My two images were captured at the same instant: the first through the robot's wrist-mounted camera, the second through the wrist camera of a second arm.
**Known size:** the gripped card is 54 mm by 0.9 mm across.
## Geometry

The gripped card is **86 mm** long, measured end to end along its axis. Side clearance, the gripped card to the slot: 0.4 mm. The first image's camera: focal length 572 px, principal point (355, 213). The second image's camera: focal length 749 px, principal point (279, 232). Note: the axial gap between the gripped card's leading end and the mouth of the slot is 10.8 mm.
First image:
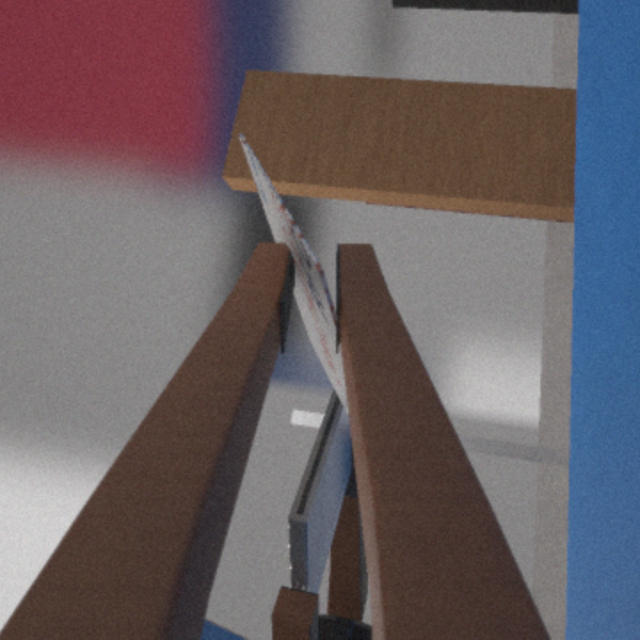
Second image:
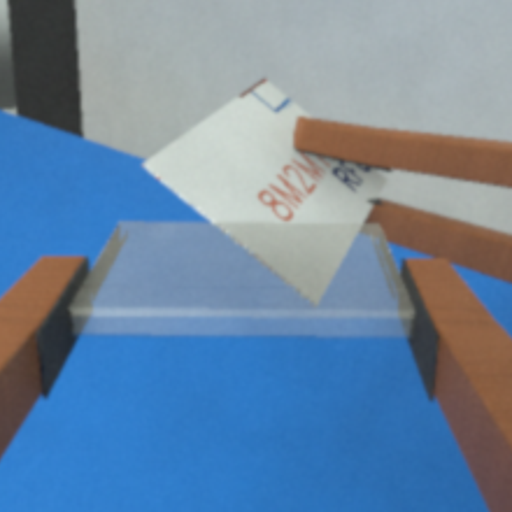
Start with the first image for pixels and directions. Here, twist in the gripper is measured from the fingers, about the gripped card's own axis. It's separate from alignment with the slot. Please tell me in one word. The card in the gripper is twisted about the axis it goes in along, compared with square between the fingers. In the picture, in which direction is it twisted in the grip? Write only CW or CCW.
CCW
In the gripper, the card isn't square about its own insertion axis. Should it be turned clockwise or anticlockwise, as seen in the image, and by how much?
clockwise, 24°
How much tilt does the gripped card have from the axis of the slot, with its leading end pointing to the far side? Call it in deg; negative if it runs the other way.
17
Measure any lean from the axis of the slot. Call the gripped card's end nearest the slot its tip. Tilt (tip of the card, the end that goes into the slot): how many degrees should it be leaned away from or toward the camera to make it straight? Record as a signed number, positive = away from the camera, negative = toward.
-17°
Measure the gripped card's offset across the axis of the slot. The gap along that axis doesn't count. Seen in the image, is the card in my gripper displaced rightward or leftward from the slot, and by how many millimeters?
Rightward, 5.5 mm
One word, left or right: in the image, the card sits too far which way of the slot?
right
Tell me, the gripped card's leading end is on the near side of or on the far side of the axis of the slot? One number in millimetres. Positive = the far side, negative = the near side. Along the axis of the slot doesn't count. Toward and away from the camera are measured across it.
4.1
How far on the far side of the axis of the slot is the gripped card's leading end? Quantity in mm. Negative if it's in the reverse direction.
4.1
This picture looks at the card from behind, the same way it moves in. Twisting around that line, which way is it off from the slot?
Counterclockwise.
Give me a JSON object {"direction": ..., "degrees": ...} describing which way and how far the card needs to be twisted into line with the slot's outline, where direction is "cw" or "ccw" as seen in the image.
{"direction": "cw", "degrees": 35}
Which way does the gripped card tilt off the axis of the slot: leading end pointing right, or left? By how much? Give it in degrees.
11° right
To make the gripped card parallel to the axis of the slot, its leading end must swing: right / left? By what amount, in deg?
11° left
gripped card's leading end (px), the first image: (342, 401)
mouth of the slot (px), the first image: (324, 438)
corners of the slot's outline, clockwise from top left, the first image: (341, 380), (346, 381), (303, 513), (296, 512)
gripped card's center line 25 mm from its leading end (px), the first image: (327, 355)
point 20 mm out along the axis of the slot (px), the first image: (324, 387)
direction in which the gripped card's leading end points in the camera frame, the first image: [0.16, 0.74, 0.66]
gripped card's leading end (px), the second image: (229, 235)
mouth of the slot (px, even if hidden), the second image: (249, 233)
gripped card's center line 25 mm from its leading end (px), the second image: (264, 196)
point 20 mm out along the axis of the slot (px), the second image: (252, 206)
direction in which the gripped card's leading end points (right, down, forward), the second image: [-0.32, 0.41, -0.85]
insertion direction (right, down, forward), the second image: [0.01, 0.34, -0.94]
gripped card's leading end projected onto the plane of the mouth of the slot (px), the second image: (226, 251)
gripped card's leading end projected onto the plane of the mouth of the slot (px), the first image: (342, 428)
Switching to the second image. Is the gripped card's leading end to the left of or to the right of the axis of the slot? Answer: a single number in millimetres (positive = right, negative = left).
-4.7
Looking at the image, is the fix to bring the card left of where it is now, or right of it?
The fix is to bring it right.
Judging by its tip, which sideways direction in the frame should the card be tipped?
Right
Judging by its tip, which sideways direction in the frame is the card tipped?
Left
